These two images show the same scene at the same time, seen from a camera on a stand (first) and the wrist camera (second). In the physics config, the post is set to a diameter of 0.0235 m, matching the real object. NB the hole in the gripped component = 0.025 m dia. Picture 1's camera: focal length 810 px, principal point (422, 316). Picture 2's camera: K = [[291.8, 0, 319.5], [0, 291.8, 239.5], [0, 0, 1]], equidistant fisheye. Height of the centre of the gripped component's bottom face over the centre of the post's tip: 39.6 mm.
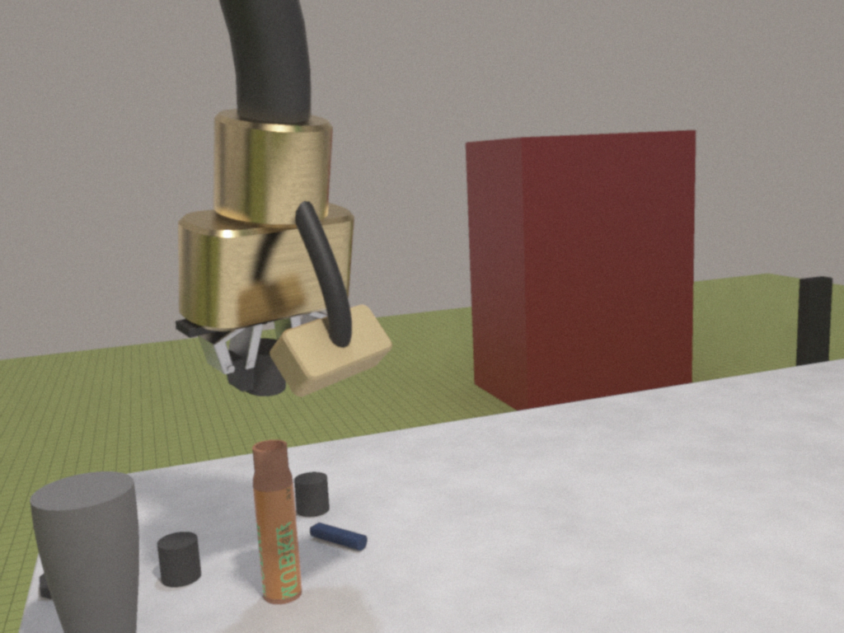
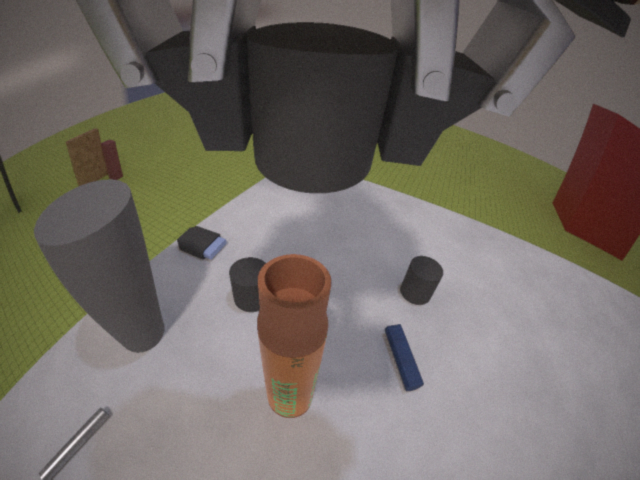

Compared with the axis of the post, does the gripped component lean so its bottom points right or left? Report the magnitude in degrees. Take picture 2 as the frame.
1 degree right
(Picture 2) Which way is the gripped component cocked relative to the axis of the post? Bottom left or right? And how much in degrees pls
1 degree right
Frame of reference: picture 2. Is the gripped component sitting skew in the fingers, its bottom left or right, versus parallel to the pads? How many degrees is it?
0 degrees
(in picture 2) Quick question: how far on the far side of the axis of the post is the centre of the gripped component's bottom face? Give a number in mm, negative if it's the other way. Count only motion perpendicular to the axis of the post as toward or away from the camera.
4.0
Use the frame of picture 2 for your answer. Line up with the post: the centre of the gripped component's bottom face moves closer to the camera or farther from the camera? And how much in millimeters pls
4.0 mm closer
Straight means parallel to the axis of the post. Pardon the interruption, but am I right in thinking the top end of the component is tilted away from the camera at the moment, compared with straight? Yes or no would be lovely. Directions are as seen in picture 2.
No
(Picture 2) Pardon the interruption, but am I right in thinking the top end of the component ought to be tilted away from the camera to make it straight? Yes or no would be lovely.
Yes
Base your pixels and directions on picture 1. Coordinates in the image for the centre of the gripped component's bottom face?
(264, 387)
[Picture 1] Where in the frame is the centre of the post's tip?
(269, 445)
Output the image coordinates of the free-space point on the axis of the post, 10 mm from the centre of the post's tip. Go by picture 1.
(268, 431)
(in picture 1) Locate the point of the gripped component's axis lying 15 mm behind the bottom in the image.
(264, 366)
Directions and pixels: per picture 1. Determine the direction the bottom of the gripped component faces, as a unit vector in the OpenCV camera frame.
[-0.10, 0.93, 0.35]
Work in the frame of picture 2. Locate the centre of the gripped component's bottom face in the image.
(313, 154)
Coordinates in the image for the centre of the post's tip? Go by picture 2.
(294, 278)
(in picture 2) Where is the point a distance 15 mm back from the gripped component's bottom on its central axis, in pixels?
(317, 99)
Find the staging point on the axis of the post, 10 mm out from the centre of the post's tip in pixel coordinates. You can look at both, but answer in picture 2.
(296, 254)
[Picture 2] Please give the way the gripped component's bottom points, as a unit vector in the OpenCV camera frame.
[-0.08, 0.61, 0.79]
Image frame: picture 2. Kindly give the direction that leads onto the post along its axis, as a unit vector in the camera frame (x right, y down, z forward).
[-0.10, 0.77, 0.63]
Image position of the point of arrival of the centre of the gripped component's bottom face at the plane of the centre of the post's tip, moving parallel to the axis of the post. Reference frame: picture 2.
(303, 269)
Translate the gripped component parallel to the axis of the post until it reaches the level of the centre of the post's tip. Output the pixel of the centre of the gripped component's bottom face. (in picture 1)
(269, 443)
